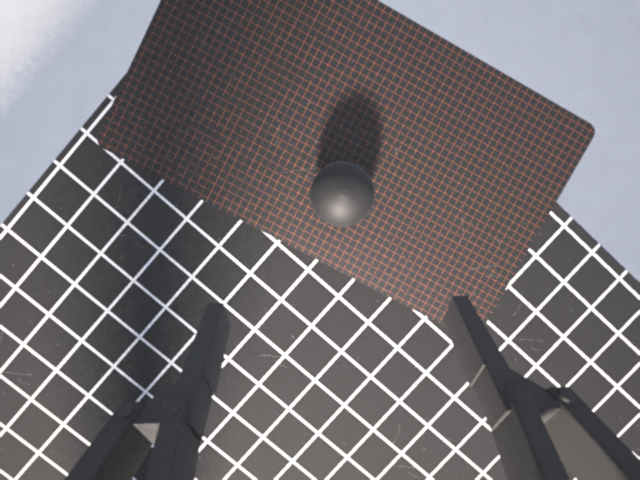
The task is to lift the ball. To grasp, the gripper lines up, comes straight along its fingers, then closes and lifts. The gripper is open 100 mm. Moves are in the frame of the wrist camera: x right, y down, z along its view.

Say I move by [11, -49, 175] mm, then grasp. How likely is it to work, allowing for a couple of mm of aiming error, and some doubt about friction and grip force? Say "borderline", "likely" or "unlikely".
unlikely
